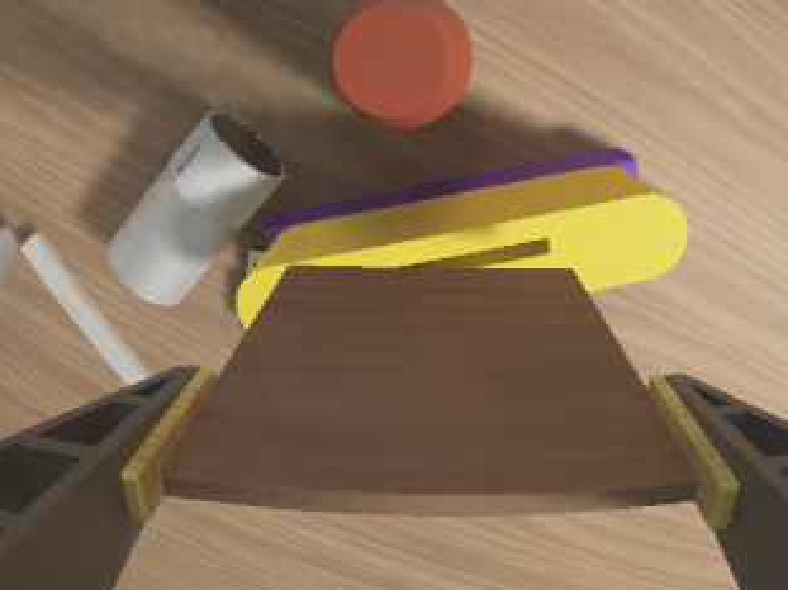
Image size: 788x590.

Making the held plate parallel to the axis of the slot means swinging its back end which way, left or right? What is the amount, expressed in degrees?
0 degrees

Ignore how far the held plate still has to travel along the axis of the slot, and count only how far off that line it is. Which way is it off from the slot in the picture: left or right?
Right

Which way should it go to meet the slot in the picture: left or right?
Left

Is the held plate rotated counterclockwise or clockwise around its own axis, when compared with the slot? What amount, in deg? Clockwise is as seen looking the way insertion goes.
12 degrees clockwise

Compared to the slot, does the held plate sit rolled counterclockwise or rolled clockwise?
clockwise

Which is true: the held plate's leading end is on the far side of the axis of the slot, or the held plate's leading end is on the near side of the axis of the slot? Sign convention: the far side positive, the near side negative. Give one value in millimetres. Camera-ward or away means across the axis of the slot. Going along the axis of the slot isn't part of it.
-5

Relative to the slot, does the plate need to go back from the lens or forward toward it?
Back from the lens, 5 mm.

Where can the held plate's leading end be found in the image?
(430, 274)

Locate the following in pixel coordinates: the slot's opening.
(422, 270)

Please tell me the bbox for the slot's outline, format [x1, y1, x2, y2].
[296, 237, 550, 300]

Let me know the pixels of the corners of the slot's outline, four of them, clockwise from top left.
(296, 285), (548, 237), (550, 253), (300, 300)

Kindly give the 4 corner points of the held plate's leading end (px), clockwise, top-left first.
(288, 264), (572, 268), (571, 283), (289, 278)

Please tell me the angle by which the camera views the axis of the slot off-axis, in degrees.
20

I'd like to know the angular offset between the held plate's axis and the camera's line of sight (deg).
20

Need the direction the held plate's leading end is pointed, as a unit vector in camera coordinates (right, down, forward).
[-0.02, -0.24, 0.97]

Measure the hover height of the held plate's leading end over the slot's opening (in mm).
17

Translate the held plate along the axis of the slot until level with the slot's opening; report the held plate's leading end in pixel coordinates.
(430, 252)
